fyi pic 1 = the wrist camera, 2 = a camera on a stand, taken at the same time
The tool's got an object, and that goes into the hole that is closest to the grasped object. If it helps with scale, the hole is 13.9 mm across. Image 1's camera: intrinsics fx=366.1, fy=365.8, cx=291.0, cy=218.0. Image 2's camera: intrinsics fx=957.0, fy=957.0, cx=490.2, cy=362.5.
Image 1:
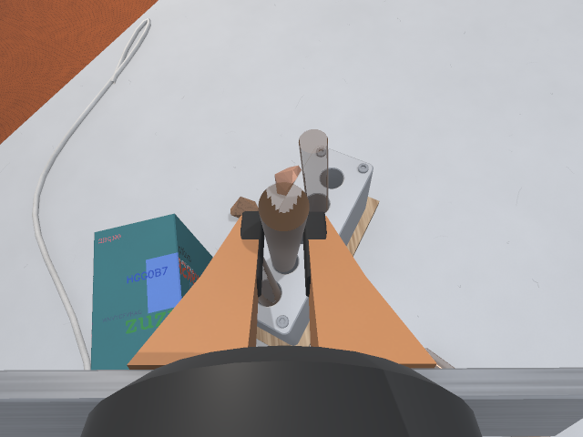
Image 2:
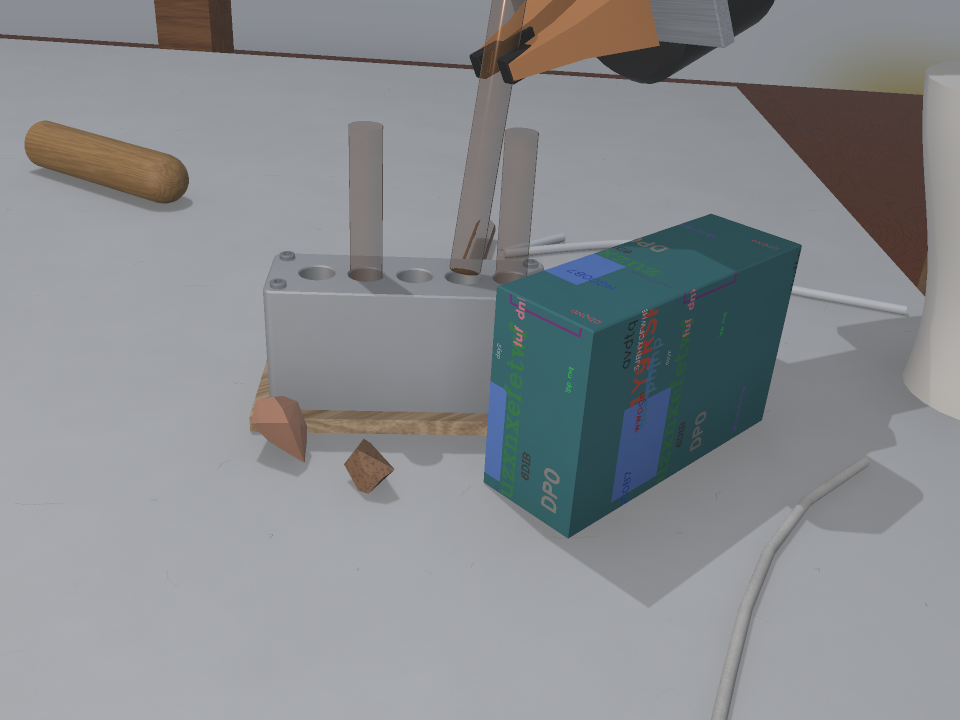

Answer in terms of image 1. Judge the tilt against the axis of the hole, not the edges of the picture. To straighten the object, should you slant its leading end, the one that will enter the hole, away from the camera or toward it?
toward
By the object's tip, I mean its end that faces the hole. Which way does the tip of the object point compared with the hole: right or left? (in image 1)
Left
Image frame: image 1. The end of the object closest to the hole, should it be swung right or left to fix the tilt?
It should be swung right.
